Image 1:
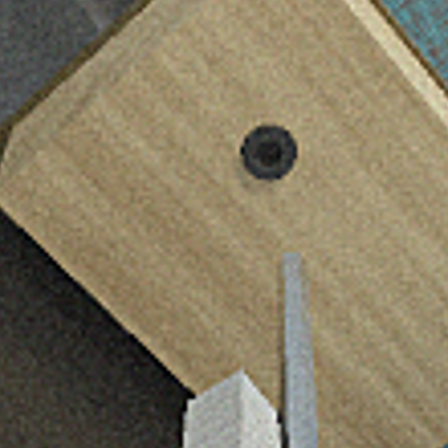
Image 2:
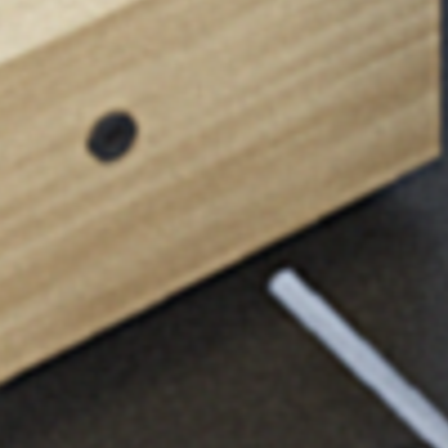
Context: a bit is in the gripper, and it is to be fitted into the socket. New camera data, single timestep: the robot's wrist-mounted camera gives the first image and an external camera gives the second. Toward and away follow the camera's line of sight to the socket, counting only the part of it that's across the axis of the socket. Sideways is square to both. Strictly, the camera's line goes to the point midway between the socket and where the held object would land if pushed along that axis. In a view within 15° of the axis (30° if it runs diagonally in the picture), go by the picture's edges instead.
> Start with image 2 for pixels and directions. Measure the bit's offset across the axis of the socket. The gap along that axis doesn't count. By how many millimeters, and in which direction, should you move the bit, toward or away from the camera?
2 mm away from the camera
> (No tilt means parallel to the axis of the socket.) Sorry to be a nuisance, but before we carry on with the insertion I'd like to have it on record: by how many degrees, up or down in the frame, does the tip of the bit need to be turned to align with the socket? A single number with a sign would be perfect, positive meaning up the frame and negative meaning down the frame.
-2°
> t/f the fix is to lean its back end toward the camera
true
